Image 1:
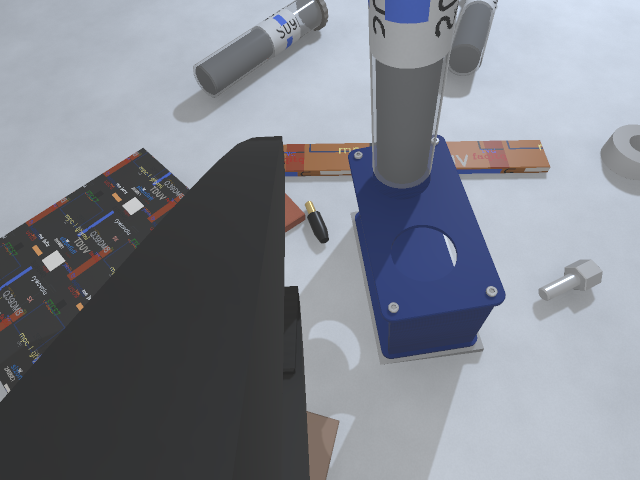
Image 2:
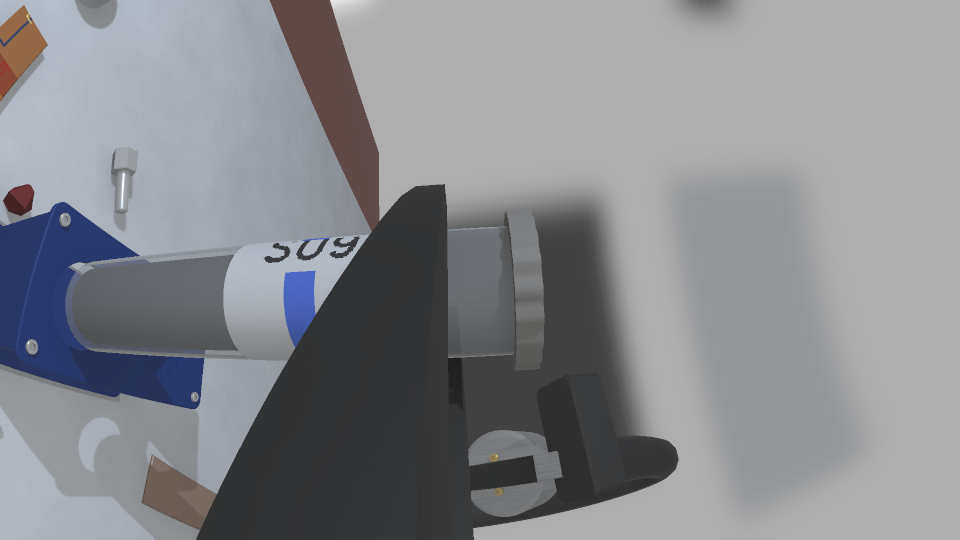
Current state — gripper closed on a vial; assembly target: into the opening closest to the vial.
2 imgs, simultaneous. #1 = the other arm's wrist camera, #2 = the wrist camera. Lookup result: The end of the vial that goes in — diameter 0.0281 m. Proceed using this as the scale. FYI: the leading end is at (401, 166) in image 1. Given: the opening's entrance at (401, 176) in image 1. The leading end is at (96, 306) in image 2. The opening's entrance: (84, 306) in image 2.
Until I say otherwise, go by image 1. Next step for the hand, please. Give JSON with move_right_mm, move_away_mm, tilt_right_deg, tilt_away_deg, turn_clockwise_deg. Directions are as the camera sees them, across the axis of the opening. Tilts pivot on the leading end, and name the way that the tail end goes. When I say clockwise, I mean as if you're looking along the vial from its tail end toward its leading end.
{"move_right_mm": 0.0, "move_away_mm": 0.0, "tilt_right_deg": 0, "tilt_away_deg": 0, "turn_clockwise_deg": 0}
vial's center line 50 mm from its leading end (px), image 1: (407, 80)
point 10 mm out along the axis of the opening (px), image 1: (402, 162)
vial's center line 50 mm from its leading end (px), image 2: (207, 303)
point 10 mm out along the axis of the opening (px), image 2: (101, 306)
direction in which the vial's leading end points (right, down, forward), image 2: [-1.00, 0.05, 0.01]
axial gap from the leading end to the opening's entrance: 7.2 mm
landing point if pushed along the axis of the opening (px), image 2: (84, 306)
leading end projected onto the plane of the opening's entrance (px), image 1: (401, 176)

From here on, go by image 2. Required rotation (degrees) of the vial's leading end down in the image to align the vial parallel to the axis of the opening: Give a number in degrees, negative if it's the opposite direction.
0

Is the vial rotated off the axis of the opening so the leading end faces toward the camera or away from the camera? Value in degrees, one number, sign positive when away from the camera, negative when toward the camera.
0
